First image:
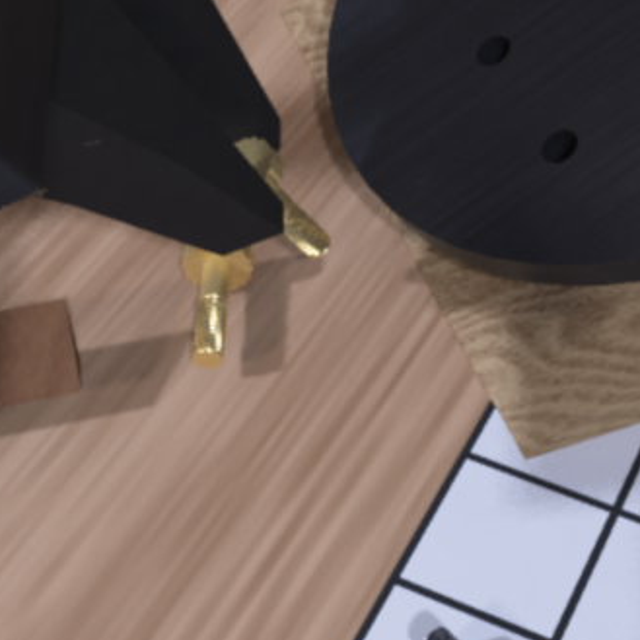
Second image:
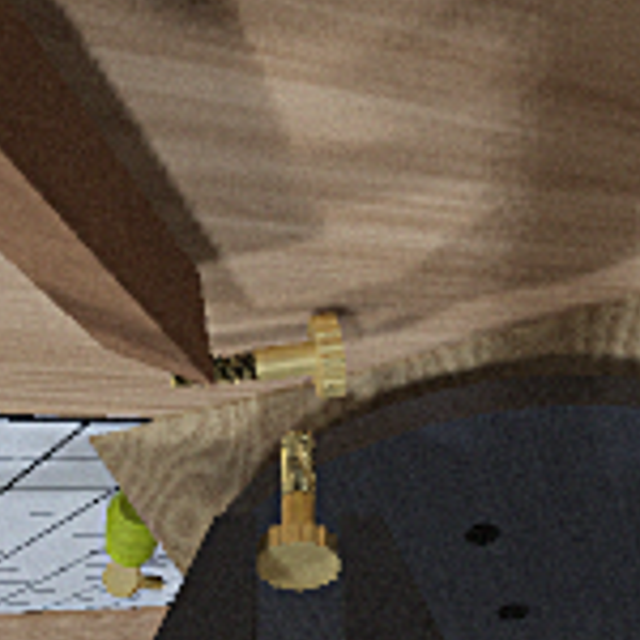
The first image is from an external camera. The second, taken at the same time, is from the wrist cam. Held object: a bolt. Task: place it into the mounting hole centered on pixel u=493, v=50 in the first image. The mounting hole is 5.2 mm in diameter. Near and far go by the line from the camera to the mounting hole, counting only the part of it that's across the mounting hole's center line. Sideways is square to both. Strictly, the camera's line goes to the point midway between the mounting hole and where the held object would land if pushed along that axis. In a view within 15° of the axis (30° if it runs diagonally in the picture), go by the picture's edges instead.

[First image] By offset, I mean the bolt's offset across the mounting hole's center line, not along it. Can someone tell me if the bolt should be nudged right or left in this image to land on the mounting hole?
It should be nudged right.

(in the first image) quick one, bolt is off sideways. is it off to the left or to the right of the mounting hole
to the left

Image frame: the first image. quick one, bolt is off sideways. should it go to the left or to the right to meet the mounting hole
to the right

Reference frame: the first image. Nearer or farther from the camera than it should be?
nearer

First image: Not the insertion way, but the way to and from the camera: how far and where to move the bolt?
11.6 mm farther from the camera

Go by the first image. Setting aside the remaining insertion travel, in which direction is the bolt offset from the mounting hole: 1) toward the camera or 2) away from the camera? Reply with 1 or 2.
1
